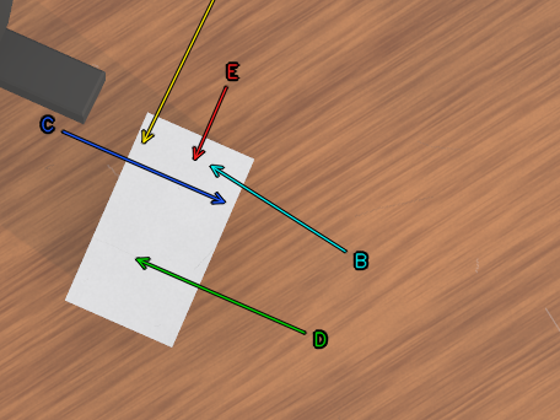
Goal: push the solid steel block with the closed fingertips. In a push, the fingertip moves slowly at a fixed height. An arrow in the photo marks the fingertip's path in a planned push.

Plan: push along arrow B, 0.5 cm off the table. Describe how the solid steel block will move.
It slides, and turns counterclockwise by about 45° (seen from above).

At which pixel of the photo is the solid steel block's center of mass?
(163, 227)

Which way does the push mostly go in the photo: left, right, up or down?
left

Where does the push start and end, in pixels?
From (345, 251) to (211, 166)
